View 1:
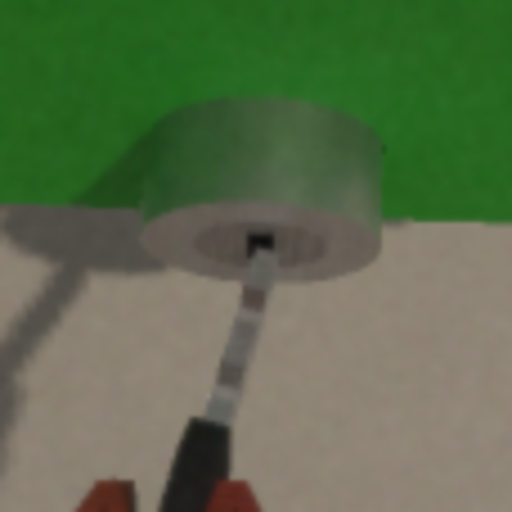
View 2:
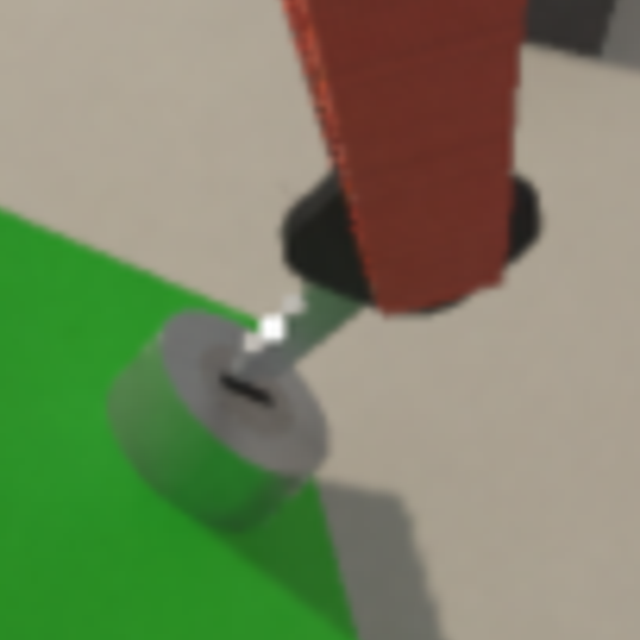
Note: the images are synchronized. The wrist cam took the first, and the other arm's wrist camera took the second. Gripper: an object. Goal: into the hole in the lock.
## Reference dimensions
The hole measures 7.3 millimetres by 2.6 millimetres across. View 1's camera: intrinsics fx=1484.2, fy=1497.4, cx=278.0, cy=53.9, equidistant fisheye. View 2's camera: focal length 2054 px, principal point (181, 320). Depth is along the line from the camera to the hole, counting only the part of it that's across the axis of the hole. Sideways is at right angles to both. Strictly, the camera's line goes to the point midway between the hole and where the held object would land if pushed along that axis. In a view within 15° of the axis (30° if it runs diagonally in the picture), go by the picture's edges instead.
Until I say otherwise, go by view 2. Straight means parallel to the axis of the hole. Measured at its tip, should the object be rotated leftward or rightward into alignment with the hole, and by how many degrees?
Rightward, 6°
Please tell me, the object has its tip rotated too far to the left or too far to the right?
Too far to the left.
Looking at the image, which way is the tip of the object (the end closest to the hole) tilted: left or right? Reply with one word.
left
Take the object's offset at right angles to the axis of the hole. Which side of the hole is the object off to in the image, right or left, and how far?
Left, 2 mm
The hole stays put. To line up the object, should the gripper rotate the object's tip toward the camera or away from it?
Rotate the tip 12° toward the camera.
